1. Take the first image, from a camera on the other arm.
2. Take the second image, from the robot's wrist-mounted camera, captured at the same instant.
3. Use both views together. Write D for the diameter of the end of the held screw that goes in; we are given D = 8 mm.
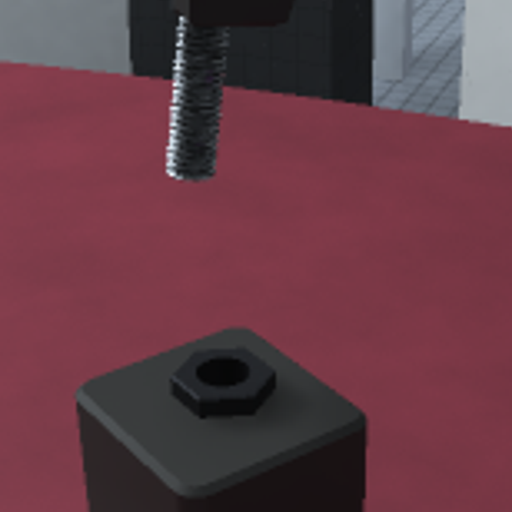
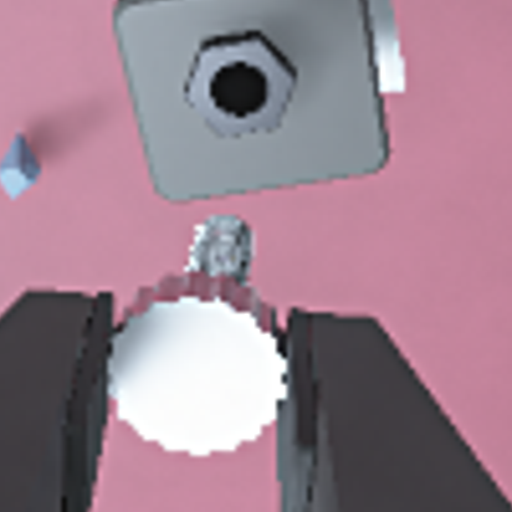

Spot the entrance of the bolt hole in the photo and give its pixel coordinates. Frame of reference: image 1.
(223, 371)

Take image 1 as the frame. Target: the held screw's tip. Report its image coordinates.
(190, 174)

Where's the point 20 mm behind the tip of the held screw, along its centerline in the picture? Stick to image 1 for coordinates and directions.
(201, 51)

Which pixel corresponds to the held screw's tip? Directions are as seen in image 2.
(225, 240)

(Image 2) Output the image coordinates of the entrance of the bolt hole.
(239, 89)

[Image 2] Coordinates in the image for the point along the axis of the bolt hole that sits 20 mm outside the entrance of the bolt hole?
(234, 149)

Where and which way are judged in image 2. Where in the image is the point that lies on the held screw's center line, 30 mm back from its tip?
(200, 350)

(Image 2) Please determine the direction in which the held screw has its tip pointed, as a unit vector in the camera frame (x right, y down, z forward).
[0.09, -0.32, 0.94]

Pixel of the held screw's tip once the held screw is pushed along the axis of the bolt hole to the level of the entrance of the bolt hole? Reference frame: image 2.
(236, 113)

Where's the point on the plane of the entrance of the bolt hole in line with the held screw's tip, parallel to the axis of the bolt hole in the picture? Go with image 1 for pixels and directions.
(199, 376)

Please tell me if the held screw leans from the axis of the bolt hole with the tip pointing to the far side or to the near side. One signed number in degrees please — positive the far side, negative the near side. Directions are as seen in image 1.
-5.2

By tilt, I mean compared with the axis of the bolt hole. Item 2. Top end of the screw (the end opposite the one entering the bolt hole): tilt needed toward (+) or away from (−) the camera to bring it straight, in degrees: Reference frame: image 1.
5.2°

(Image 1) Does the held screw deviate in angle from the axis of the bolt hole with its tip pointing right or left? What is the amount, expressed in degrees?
left, 6.7°

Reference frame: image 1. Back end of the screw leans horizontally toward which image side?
Right

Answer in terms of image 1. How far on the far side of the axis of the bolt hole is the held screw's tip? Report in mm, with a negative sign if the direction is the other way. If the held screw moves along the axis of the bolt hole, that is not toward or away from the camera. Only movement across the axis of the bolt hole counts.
-1.0

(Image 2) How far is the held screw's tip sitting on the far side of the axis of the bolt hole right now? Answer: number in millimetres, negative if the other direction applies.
4.1

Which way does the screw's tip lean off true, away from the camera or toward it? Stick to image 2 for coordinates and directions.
Away

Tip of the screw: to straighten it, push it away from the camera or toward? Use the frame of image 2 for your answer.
Toward
